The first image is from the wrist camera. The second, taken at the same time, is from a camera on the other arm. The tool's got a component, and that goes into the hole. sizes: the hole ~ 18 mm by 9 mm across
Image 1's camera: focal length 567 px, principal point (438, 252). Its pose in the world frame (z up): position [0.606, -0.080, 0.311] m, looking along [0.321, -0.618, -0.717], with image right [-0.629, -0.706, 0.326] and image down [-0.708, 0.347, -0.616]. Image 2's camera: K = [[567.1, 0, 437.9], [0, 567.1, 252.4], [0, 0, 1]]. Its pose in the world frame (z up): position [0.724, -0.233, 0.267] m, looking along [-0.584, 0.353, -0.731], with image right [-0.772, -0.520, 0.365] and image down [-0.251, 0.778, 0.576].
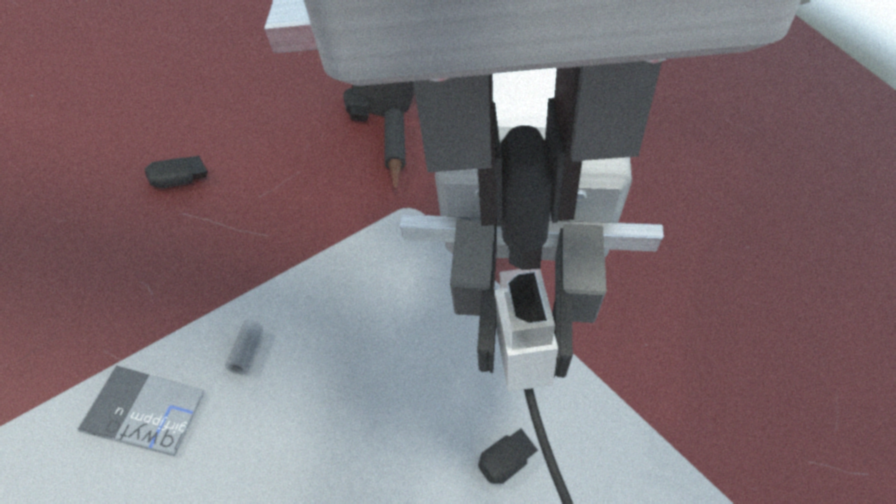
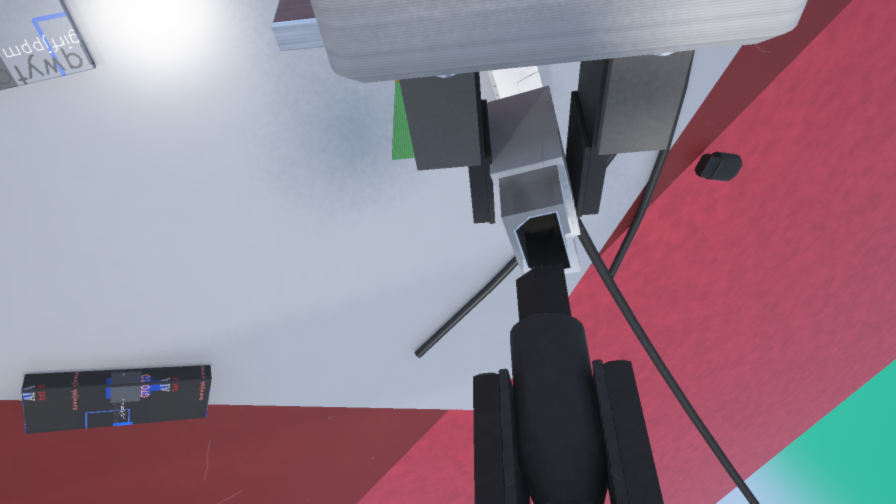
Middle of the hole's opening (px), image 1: (526, 297)
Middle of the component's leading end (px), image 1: (522, 245)
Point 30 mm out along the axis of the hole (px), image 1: (529, 237)
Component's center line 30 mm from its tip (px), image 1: (524, 172)
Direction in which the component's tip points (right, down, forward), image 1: [0.10, 0.60, 0.80]
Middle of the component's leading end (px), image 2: (543, 296)
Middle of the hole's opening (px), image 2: (542, 245)
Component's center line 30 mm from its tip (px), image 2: (562, 454)
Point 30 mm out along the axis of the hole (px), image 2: (558, 367)
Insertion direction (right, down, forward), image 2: [0.03, -0.74, 0.67]
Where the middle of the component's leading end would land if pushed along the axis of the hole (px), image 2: (534, 226)
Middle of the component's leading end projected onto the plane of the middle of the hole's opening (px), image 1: (520, 281)
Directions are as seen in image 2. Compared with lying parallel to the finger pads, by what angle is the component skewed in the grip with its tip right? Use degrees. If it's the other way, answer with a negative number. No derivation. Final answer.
0
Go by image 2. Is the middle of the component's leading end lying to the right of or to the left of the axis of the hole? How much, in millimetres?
Left, 1.2 mm
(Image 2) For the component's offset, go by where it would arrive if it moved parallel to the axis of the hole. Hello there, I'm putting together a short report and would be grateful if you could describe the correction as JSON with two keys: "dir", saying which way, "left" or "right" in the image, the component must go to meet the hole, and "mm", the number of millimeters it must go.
{"dir": "right", "mm": 1.2}
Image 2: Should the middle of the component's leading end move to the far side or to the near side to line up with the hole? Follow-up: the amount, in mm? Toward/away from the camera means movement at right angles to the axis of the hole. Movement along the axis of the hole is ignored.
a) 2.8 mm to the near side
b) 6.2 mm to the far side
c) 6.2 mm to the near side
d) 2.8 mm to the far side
b
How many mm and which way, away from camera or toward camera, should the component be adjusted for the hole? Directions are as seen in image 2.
6.2 mm away from the camera.
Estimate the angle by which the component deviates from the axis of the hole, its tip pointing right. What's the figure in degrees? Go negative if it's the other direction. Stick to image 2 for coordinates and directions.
0
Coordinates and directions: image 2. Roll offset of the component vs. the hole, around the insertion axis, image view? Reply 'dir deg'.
cw 6
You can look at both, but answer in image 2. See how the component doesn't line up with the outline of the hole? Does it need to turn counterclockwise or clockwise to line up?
counterclockwise
